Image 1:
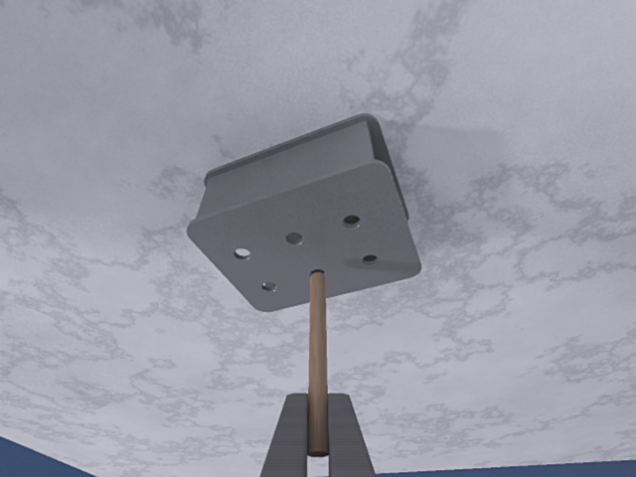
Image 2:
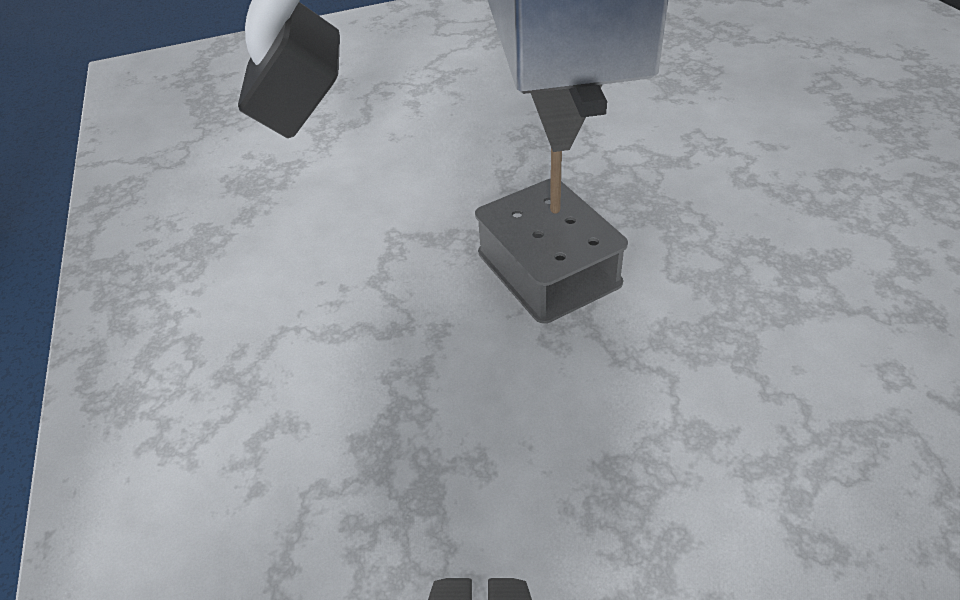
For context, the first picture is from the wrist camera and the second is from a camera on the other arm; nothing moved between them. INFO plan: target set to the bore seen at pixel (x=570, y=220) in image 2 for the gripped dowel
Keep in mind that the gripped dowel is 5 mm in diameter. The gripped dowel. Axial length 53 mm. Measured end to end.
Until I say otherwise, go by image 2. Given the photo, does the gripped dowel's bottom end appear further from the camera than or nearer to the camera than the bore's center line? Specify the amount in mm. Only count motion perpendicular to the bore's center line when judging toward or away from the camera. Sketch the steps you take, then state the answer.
Image 2: tip at (555, 212), bore at (570, 220)
Image 1: tip at (318, 274), bore at (317, 274)
Let g be the gap along the axis, d the offset away from image 2's camera, and s the offset to the right in image 2
s ≈ -7.6 mm
In image 2 it looks 3.6 mm out along the axis: 0.77 g + 0.64 d + 0.01 s = 3.6
In image 1 it looks 0.1 mm across the axis (right is positive): 0.97 d - 0.23 s = 0.1
Solving: g = 6.2 mm, d = -1.7 mm
Answer: nearer, 1.7 mm
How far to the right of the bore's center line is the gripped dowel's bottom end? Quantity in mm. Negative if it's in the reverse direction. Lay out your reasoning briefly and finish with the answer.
Tip at (555, 212), bore at (570, 220)
Gap along the axis ≈ 6.2 mm
Pushed straight in, it lands at (555, 222)
Its miss has a component of 15.3 px to the left
Scale that way ≈ 2.01 px/mm
Offset = 15.3 / 2.01 = 7.6 mm
Answer: -7.6
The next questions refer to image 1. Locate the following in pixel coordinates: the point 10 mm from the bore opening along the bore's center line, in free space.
(317, 297)
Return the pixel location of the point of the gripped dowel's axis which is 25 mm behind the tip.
(318, 342)
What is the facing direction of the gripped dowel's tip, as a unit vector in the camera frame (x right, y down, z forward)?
[0.00, -0.71, 0.70]
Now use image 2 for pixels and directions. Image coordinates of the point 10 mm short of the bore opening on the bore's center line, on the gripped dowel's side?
(571, 204)
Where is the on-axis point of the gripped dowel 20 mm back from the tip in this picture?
(555, 179)
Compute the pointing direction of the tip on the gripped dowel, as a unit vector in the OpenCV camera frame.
[0.06, 0.69, 0.72]
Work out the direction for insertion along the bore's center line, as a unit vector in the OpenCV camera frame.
[0.06, 0.69, 0.72]
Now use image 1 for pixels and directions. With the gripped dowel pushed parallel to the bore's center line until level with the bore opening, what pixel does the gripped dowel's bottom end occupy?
(318, 259)
